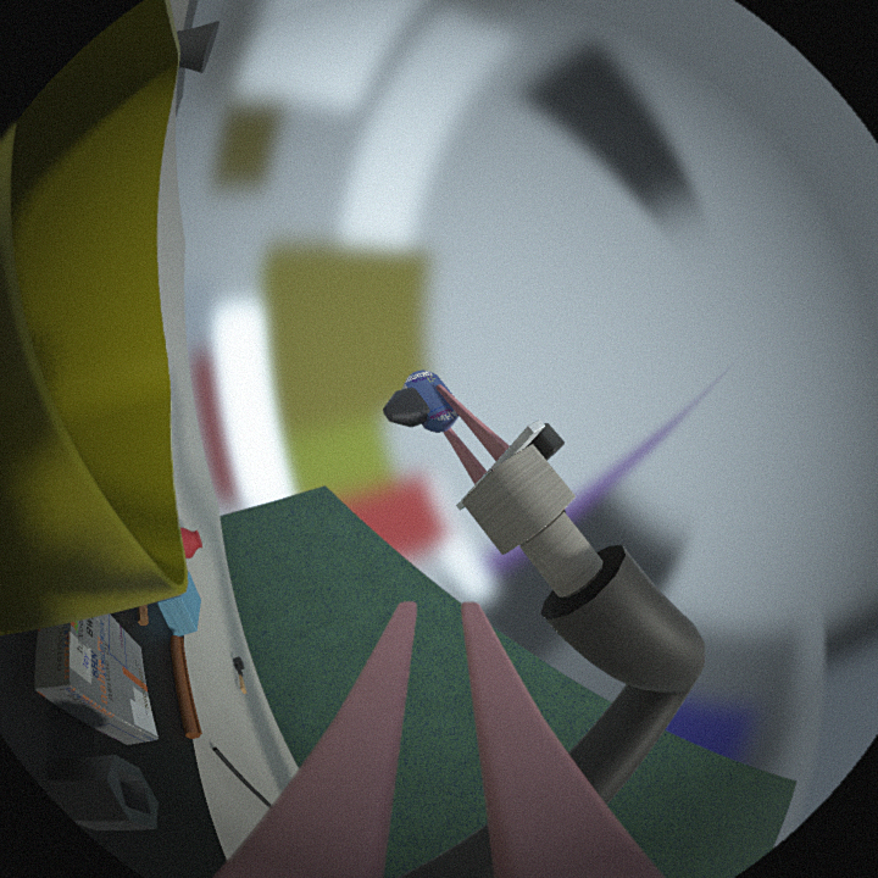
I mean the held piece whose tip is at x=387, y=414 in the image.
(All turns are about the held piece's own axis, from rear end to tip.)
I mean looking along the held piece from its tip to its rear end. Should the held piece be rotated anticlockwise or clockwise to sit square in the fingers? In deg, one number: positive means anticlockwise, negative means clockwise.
3

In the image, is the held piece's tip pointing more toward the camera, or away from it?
toward
